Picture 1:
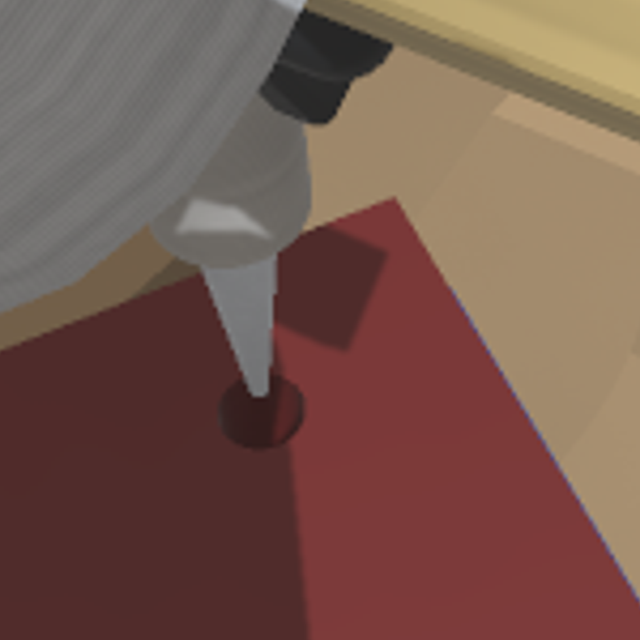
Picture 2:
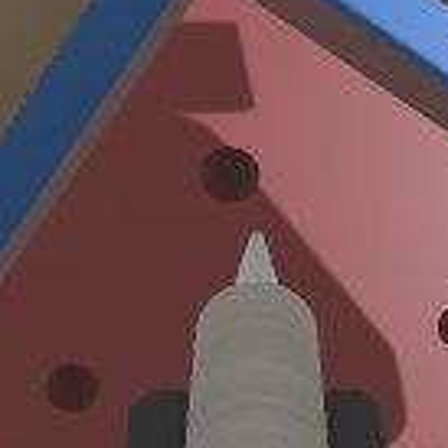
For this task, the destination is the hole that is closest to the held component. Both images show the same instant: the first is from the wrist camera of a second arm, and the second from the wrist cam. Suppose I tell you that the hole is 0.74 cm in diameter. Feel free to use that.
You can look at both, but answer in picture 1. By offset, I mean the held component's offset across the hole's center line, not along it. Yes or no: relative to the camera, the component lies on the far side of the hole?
No
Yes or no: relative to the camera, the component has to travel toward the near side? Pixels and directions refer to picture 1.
No
